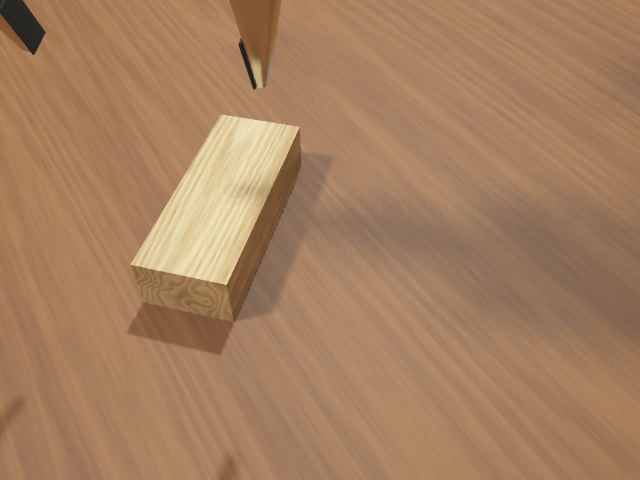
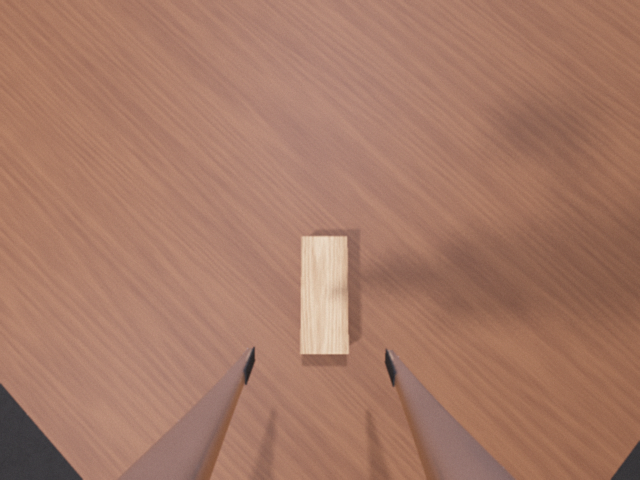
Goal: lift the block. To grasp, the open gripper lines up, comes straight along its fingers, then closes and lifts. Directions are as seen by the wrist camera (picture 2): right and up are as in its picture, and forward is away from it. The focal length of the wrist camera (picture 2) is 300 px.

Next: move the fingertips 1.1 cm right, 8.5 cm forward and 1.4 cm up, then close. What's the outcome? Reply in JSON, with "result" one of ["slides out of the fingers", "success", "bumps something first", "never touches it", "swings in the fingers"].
{"result": "success"}
